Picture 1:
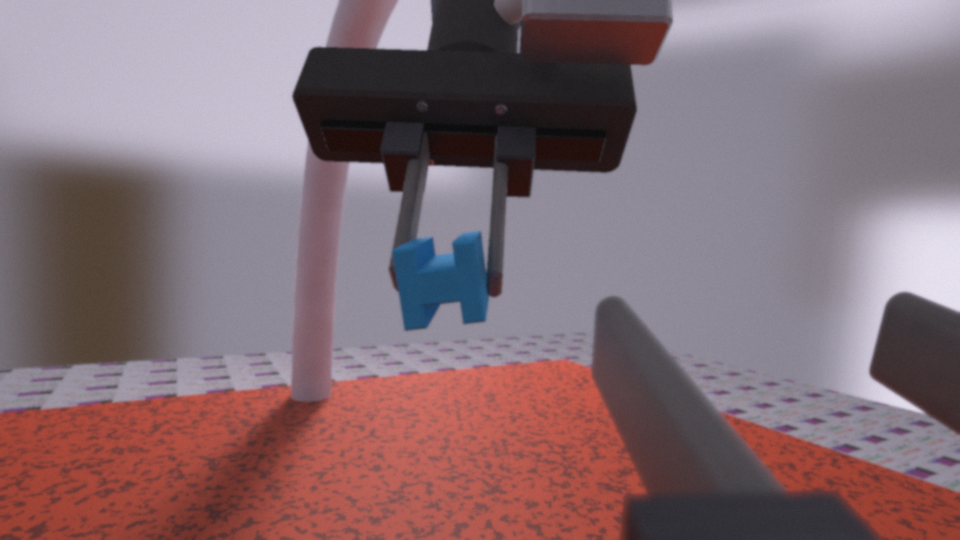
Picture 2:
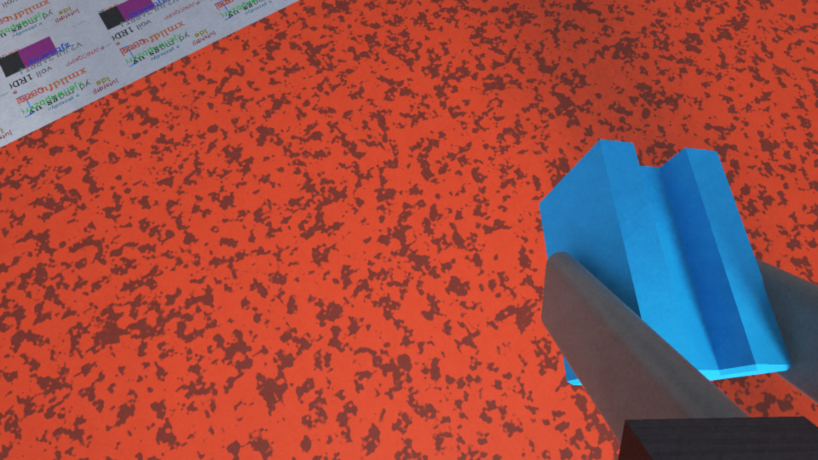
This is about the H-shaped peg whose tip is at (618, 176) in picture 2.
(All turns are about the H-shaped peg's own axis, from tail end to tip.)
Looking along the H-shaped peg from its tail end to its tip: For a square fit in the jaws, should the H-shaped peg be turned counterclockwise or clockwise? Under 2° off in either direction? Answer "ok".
counterclockwise
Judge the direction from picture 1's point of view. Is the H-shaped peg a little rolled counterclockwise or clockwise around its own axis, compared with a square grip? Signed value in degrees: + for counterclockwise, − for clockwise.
10
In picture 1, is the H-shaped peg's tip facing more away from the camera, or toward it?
toward
